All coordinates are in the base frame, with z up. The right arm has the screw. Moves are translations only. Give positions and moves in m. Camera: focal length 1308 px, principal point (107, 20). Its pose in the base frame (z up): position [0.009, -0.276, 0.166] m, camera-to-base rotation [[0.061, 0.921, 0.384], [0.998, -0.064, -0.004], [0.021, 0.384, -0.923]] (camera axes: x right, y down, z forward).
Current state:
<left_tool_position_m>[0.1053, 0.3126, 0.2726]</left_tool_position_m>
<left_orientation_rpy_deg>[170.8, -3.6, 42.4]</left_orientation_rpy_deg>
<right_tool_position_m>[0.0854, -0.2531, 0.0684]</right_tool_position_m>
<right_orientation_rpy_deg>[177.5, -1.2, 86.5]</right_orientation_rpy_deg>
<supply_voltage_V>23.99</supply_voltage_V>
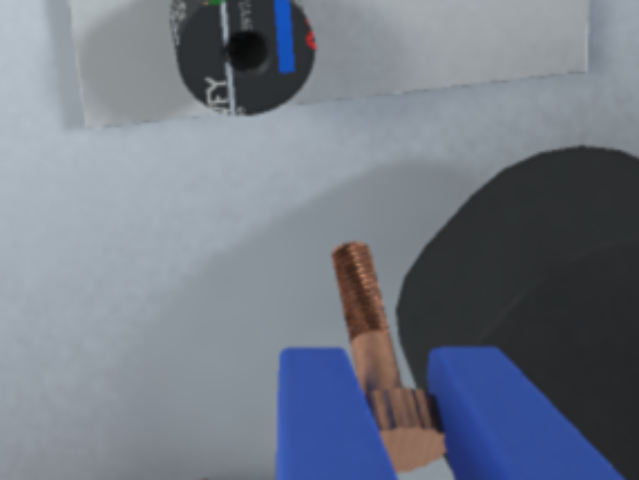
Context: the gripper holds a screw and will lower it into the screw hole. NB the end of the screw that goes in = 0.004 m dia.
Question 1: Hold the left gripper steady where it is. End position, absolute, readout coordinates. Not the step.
[0.1053, 0.3126, 0.2726]
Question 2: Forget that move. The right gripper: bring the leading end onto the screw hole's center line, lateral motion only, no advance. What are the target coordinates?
[0.0811, -0.2587, 0.0684]
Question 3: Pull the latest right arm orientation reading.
[177.5, -1.2, 86.5]
